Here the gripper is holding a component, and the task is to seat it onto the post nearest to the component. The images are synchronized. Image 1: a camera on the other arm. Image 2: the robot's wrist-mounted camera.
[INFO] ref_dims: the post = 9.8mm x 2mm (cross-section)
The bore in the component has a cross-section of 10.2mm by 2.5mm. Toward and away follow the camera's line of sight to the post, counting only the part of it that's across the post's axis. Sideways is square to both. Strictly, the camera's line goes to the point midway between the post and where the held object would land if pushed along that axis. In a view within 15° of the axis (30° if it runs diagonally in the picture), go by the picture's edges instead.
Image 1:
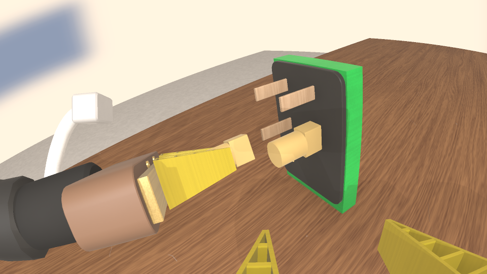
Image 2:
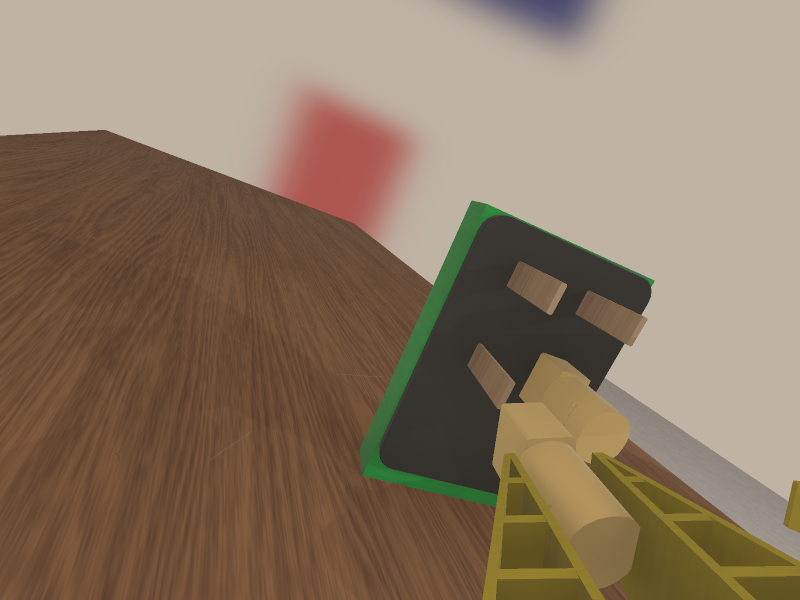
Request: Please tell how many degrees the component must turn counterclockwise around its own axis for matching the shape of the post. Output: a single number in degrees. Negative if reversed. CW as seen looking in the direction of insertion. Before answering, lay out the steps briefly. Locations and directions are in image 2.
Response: Across its leading end, its midline runs from [496, 434] to [537, 432]
Matched to the post, that would run from [498, 428] to [534, 439]
So it's rolled about 19° counterclockwise
So: -19
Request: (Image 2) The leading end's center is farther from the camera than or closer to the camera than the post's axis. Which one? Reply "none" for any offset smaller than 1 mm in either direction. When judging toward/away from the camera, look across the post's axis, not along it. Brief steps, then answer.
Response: Image 2: leading end at [516, 433], post at [505, 395]
Image 1: leading end at [248, 146], post at [262, 135]
Let g be the gap along the axis, d the offset away from image 2's camera, and s the offset to the right in image 2
s ≈ -4.0 mm
In image 2 it looks 9.6 mm out along the axis: 0.62 g + 0.78 d + 0.02 s = 9.6
In image 1 it looks 12.8 mm out along the axis: 0.91 g - 0.2 d - 0.37 s = 12.8
Solving: g = 12.9 mm, d = 2.1 mm
So: farther
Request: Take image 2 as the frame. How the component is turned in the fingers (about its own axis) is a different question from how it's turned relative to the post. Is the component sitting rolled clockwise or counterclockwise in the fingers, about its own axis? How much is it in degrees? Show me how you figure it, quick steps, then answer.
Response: Across its leading end, its midline runs from [496, 434] to [537, 432]
Square in the fingers, that would run from [496, 436] to [537, 431]
So it's rolled about 4° clockwise
So: clockwise, 4°
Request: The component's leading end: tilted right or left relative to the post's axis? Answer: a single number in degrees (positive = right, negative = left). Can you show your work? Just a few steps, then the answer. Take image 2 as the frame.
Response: Leading end at [516, 433]
30 mm back along its center line: [579, 523]
If it were straight, that would be at [579, 523]
The difference has a component of 0.0 px left
At about 4.92 px/mm, that's 0.0 / 4.92 = 0.0 mm
Its rear end leans asin(0.0 / 30) = 0° that way
So: 0
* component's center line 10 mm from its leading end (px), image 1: [236, 151]
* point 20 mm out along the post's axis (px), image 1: [239, 144]
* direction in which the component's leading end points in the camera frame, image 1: [0.87, -0.36, 0.35]
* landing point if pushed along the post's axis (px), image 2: [498, 407]
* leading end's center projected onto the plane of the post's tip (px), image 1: [262, 140]
